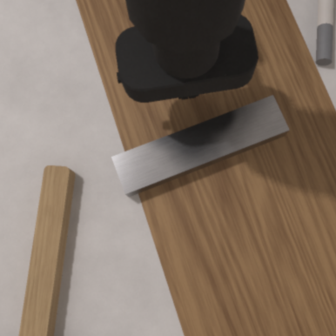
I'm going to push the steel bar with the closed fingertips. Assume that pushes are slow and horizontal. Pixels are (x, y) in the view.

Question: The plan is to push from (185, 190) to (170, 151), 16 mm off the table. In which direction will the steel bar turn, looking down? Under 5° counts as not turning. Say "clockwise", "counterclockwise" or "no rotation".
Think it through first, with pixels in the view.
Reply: In the view, it goes mostly up.
The center of mass is at (200, 146).
The push's line passes left of the center of mass.
Pushing up, left of the center of mass, turns it clockwise.
Answer: clockwise
